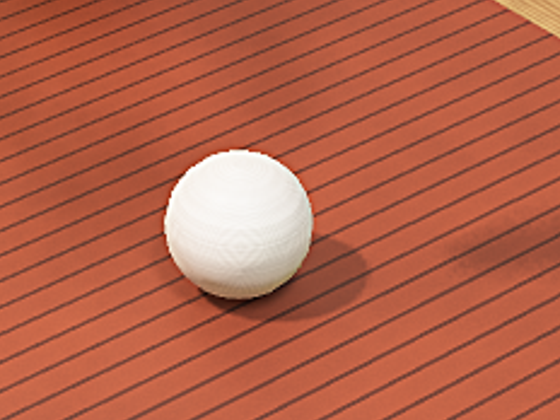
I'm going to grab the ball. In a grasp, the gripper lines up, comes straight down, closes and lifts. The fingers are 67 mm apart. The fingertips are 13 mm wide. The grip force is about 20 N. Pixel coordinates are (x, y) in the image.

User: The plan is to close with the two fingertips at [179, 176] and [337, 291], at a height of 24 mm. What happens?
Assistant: It's held firmly, and lifts cleanly.
